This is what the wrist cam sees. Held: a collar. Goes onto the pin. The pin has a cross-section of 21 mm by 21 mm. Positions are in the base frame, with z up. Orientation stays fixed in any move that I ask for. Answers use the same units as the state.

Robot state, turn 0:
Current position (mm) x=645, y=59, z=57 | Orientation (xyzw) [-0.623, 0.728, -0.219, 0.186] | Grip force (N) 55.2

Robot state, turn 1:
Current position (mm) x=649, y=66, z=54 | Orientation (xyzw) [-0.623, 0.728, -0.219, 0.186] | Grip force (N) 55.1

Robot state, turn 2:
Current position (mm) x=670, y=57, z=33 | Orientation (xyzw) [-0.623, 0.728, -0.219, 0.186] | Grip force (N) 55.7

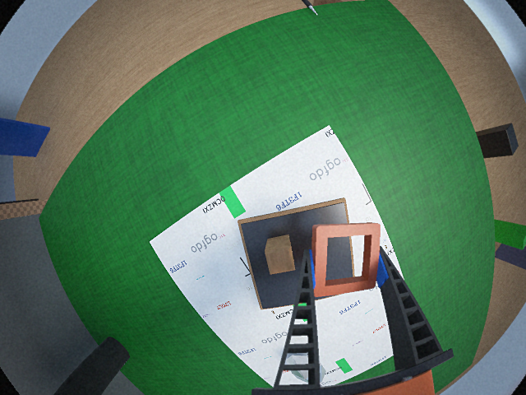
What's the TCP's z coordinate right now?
33 mm

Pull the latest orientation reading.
[-0.623, 0.728, -0.219, 0.186]
